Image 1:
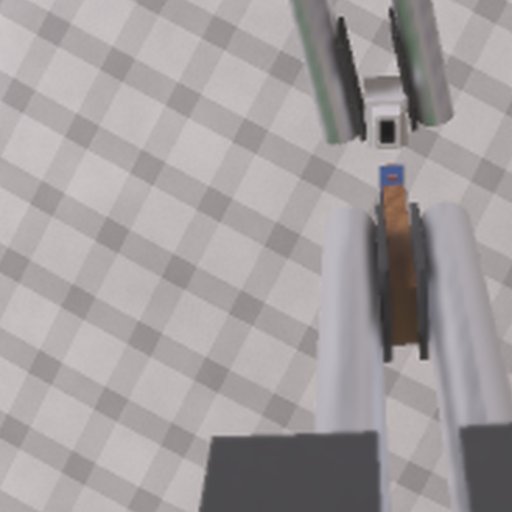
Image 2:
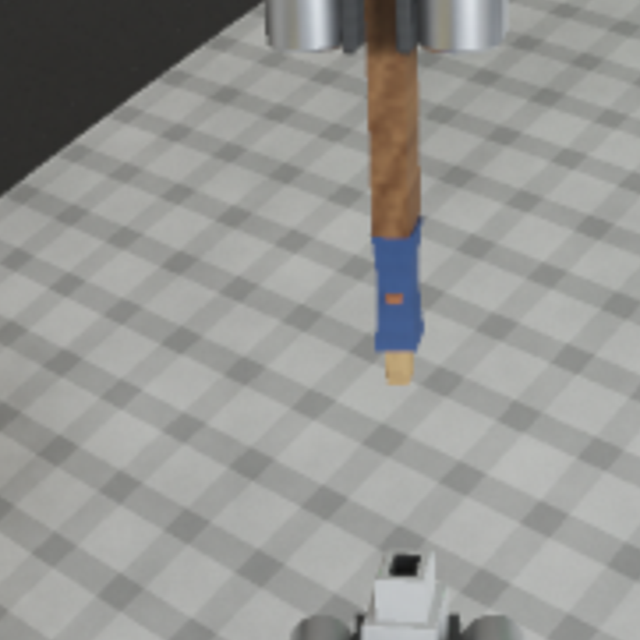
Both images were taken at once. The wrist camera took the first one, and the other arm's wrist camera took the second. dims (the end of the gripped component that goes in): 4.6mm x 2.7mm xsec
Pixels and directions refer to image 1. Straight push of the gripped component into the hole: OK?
Yes. It's lined up and straight, so guide it straight in.
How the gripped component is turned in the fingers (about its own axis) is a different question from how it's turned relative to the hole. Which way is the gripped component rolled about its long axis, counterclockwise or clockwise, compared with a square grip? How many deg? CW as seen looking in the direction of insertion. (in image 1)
Unclear from this view: somewhere between 15° clockwise and 19° counterclockwise. I'd look again from closer, or from another side.
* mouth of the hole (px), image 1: [387, 131]
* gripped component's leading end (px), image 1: [391, 173]
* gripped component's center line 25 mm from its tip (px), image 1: [395, 223]
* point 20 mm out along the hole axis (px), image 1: [390, 164]
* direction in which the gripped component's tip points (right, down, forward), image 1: [-0.03, -0.29, 0.96]
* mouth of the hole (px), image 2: [405, 565]
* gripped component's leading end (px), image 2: [400, 377]
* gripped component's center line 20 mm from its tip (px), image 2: [396, 213]
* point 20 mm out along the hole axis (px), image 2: [401, 419]
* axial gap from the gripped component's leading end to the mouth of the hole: 25.3 mm
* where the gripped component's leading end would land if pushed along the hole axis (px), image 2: [405, 565]
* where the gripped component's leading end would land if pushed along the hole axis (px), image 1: [387, 131]
